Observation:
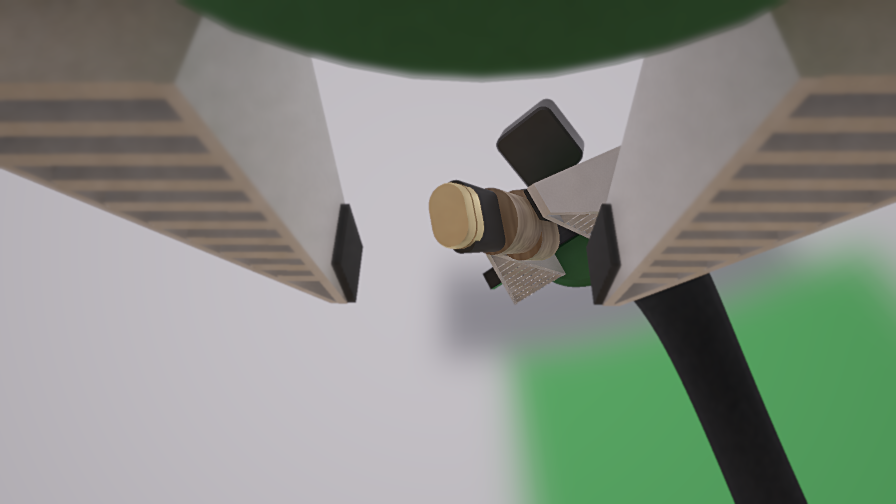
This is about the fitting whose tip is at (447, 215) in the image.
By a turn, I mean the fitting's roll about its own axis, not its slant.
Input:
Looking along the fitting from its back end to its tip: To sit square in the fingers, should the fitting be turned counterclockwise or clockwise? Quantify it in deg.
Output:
Clockwise, 19°

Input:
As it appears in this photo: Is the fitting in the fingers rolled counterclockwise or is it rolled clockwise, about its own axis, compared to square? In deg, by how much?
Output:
Clockwise, 19°

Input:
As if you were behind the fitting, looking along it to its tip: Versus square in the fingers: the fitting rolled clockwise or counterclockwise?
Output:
Counterclockwise
